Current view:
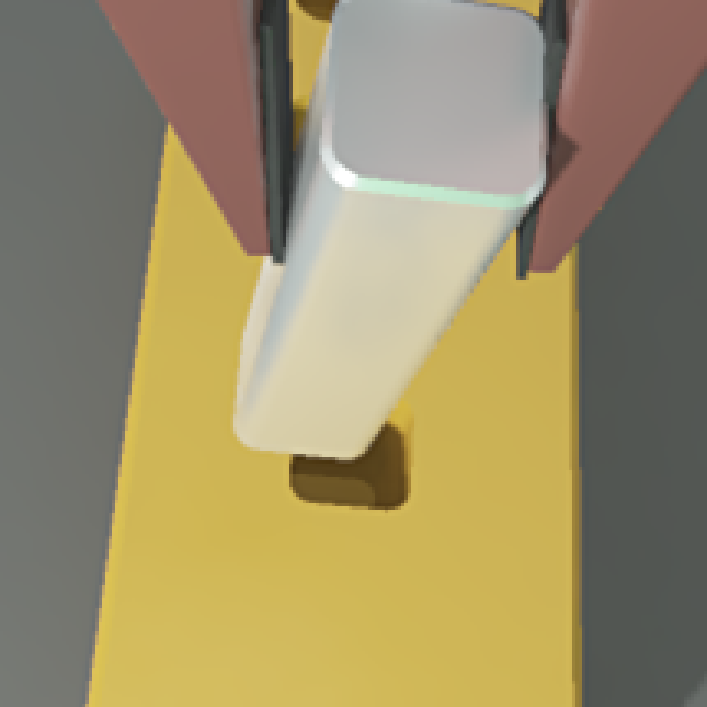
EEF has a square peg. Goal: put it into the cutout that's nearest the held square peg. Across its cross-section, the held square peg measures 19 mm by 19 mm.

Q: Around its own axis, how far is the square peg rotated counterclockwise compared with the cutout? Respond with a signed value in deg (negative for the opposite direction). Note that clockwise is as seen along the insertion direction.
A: 0
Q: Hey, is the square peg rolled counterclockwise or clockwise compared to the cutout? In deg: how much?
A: 0°
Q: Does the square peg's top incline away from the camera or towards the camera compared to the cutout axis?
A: Towards
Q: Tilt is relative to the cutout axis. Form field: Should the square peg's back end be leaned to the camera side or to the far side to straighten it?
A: The back end should be leaned 7° to the far side.
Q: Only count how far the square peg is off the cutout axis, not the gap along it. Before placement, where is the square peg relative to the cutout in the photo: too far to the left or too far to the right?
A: It's too far to the left.
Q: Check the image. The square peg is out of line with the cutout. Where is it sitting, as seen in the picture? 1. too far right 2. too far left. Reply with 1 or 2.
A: 2
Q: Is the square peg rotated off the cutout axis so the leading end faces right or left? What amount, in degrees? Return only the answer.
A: 3° left
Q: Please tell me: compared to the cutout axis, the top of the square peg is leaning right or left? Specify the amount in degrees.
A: 3° right
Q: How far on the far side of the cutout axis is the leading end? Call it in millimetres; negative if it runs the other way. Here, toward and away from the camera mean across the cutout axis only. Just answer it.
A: -8.3
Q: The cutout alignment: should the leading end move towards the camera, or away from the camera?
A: Away
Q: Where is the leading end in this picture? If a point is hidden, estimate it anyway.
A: (306, 387)
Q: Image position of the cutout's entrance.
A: (352, 448)
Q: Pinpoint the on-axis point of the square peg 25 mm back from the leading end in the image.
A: (329, 335)
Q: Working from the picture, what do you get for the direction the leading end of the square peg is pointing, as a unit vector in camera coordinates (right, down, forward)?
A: [-0.17, 0.37, 0.91]
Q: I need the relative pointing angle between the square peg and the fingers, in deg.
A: 16
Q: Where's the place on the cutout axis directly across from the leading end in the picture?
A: (388, 357)
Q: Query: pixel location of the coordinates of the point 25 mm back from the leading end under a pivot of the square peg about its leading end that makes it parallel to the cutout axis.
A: (328, 311)
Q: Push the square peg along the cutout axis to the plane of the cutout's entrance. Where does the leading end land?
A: (280, 475)
